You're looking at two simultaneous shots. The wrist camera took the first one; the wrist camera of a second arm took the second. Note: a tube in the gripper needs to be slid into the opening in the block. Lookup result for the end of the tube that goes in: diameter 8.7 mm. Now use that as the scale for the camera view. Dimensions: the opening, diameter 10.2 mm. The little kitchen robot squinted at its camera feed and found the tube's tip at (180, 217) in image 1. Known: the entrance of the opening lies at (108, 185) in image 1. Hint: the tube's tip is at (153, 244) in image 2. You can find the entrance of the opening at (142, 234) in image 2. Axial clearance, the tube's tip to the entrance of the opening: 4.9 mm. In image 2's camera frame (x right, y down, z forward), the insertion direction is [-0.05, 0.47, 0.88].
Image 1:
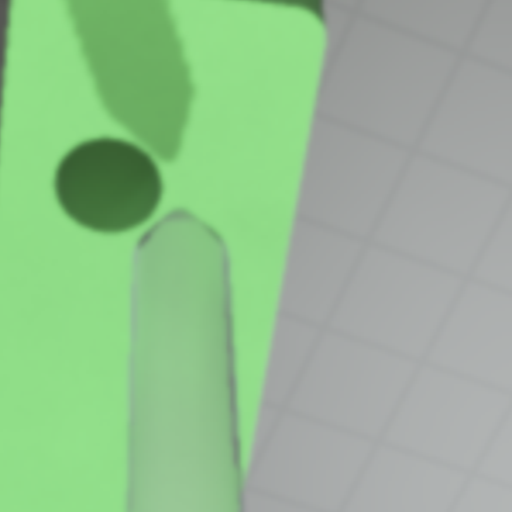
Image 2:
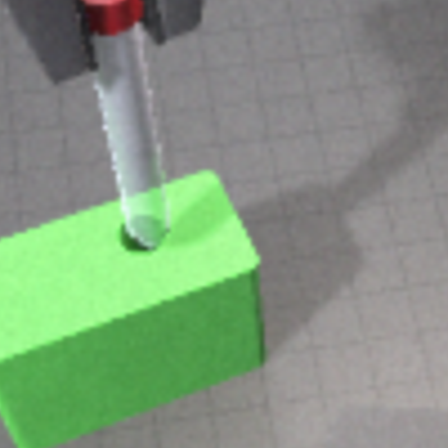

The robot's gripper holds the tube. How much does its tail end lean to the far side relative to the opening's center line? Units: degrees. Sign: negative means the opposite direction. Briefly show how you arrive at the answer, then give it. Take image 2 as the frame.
If it were straight, the tube would be seen about 36° from end-on
It's seen about 33° from end-on
Its tail end leans 36 - 33 = 3° to the near side, so its tip points to the far side
So: -3

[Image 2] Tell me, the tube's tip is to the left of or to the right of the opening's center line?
right

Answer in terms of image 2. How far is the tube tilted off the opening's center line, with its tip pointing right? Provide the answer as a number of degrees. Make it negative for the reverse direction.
-1

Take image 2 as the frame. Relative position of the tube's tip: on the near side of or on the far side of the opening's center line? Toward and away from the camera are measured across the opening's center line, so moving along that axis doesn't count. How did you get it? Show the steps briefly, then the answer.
Image 2: tip at (153, 244), opening at (142, 234)
Image 1: tip at (180, 217), opening at (108, 185)
Let g be the gap along the axis, d the offset away from image 2's camera, and s the offset to the right in image 2
s ≈ 1.7 mm
In image 2 it looks -2.5 mm out along the axis: 0.59 g + 0.81 d = -2.5
In image 1 it looks 6.9 mm across the axis (right is positive): -0.99 d + 0.16 s = 6.9
Solving: g = 5.0 mm, d = -6.7 mm
So: near side

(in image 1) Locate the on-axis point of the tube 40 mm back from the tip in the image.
(184, 487)

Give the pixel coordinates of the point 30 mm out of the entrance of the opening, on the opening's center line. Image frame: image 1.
(82, 367)

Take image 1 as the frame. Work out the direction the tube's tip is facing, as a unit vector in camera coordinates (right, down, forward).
[-0.03, -0.54, 0.84]

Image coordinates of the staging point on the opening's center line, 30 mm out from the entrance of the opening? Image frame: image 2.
(121, 143)

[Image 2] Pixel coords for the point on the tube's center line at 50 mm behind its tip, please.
(123, 87)

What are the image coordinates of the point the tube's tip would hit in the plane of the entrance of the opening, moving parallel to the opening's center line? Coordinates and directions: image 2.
(155, 258)

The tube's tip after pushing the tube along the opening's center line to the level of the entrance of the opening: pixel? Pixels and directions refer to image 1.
(182, 191)
